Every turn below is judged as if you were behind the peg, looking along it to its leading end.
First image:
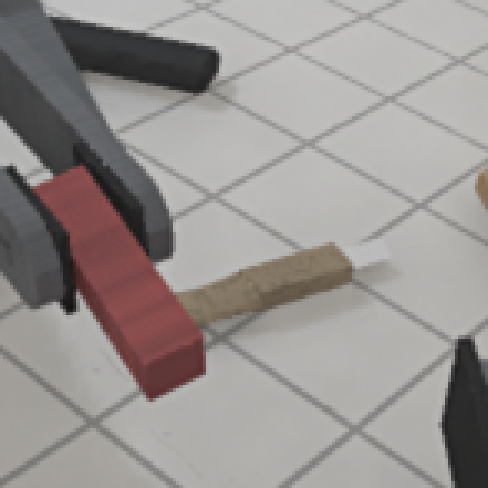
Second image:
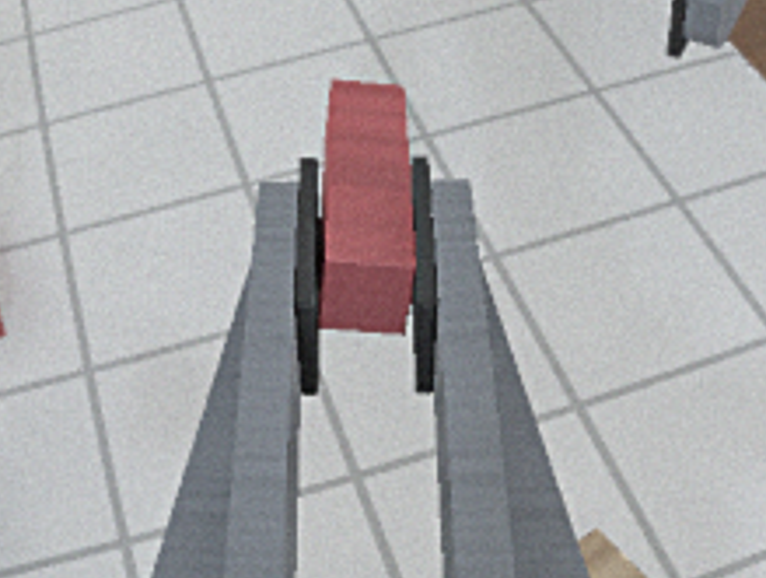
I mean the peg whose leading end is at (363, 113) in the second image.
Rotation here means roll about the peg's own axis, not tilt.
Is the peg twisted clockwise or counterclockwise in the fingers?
Clockwise

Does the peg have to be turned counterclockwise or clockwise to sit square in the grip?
Counterclockwise
